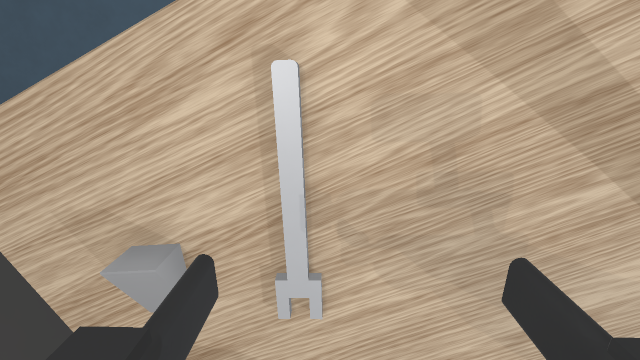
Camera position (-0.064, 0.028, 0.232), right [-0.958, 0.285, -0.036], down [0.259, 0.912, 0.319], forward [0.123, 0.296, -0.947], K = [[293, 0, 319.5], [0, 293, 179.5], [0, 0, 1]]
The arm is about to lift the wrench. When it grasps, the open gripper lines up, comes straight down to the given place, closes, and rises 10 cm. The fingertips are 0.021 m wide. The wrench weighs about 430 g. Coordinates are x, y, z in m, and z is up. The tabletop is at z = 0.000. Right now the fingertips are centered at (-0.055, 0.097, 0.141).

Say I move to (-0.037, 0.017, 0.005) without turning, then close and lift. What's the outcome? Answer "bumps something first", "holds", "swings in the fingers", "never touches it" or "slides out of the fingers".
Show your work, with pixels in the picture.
Open fingertips: (221, 78) and (362, 76)
Their height above the table: 0.005 m
Way in: clear.
The fingers overlap it by 0.006 m from their tips.
Width at the pads: 0.018 m
Once gripped, the pads press on it head-on.
Weight: about 430 g
Center of mass: (294, 217), 0.113 m horizontally from the middle of where it's gripped
That's more twist than the pads can resist.
Answer: swings in the fingers

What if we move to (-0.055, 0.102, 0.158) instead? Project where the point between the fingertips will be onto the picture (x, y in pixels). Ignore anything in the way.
(367, 326)

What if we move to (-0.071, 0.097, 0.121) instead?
(390, 239)

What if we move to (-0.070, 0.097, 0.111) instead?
(384, 229)

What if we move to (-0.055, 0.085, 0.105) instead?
(345, 209)

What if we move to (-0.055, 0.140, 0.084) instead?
(367, 274)

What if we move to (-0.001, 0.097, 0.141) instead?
(221, 308)

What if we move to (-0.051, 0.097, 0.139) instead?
(346, 276)

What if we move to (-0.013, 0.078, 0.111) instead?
(252, 224)
